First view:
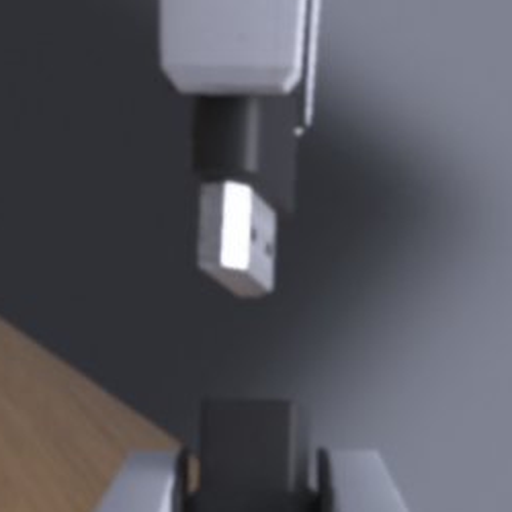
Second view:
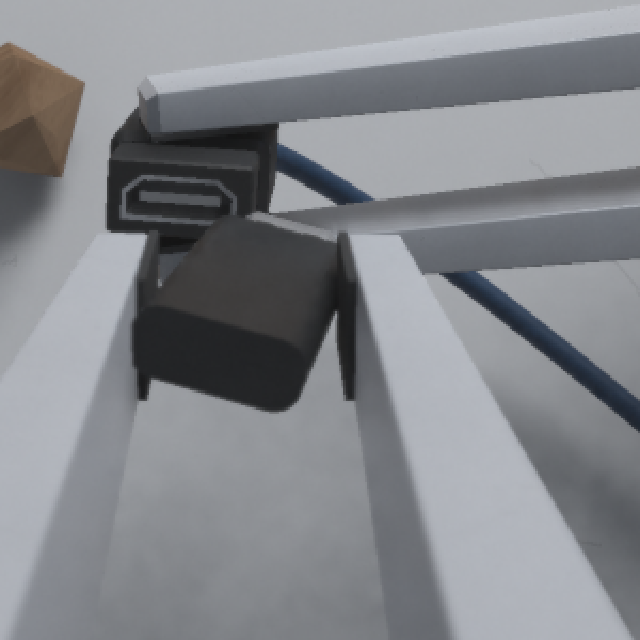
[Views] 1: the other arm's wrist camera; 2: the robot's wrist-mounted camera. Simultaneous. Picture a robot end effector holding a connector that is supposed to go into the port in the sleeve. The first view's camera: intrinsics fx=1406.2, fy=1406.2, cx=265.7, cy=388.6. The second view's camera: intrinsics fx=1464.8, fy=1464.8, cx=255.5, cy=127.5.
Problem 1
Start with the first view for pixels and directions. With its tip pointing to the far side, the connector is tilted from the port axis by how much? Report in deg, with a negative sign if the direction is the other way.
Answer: -6.6
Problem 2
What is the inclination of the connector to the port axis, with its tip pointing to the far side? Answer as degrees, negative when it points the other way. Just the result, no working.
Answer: -6.6
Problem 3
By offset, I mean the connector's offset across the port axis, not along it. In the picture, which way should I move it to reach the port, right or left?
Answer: right
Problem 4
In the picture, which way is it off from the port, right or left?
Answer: left
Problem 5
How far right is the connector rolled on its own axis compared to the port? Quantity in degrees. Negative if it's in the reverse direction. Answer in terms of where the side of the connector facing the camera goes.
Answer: -9.3
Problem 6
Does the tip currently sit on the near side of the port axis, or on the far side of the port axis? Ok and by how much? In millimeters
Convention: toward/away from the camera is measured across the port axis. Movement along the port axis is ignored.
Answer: near side, 15.7 mm
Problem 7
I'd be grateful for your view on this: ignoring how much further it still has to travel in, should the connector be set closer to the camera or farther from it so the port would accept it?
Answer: farther
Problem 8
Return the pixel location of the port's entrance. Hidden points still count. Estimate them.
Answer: (259, 401)
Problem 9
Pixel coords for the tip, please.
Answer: (238, 281)
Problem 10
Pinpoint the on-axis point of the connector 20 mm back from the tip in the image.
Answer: (246, 102)
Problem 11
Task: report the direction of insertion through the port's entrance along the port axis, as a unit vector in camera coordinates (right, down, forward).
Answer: [-0.03, 1.00, -0.04]
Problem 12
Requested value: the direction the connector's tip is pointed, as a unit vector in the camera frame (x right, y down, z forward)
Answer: [-0.04, 0.99, -0.15]
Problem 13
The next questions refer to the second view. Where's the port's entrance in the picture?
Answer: (178, 200)
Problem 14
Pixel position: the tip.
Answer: (290, 237)
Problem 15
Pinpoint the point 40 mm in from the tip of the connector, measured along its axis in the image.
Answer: (225, 342)
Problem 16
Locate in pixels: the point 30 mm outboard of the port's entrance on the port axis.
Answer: (147, 263)
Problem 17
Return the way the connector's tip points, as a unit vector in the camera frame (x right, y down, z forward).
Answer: [0.19, -0.20, 0.96]
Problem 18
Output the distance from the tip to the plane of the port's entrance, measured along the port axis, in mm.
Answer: 12.3 mm
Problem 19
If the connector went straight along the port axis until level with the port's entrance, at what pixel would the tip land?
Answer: (294, 213)
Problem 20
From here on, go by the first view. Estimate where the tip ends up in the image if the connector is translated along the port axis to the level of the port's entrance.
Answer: (235, 396)
